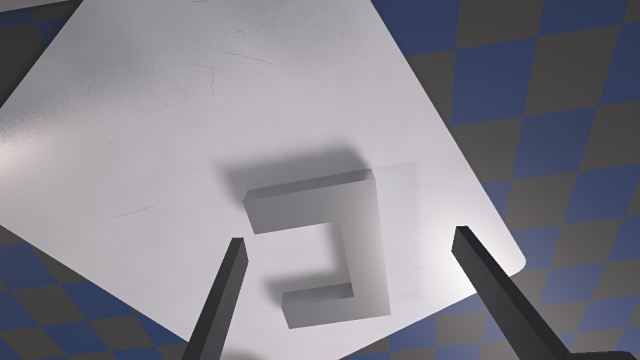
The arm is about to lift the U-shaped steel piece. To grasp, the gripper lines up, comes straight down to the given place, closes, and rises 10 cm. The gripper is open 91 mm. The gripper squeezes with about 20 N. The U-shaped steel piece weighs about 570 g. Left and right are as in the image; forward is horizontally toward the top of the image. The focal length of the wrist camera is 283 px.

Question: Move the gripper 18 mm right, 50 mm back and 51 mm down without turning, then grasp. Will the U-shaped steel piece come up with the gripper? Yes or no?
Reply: Yes
